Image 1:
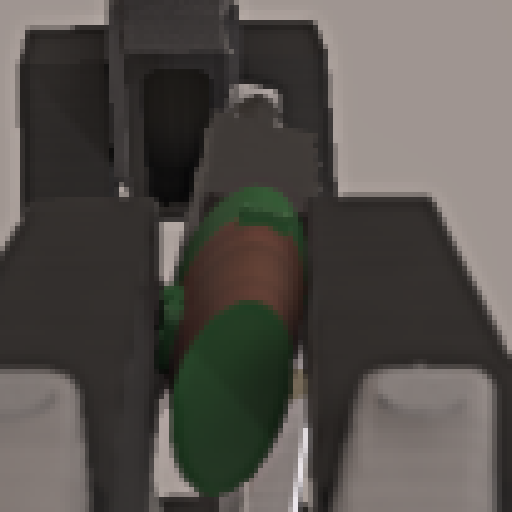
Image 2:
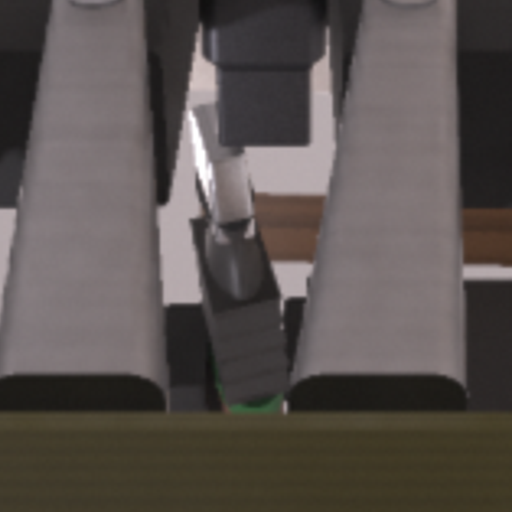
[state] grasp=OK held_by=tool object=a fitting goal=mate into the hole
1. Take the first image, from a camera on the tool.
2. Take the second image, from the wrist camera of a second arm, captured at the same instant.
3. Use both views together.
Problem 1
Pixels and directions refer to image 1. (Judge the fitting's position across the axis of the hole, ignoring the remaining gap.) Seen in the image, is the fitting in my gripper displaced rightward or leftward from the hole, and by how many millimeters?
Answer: Rightward, 6.0 mm
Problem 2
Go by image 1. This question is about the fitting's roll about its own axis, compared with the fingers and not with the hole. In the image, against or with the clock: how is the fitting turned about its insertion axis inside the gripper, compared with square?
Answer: with the clock
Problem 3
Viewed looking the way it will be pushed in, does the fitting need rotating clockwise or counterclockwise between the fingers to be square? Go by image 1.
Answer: counterclockwise
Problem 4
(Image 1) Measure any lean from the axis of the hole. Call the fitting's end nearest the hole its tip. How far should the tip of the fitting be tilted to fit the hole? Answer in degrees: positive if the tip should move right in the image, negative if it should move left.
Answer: -4°
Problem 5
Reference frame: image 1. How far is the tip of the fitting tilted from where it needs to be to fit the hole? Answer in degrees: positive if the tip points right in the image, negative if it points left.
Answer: +4°
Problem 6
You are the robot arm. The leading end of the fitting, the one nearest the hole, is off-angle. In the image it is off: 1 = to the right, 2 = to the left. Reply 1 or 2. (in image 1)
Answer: 1
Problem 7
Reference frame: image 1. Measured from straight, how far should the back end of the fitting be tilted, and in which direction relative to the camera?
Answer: 4°, away from the camera
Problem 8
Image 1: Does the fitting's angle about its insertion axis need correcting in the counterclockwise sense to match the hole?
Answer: Yes.
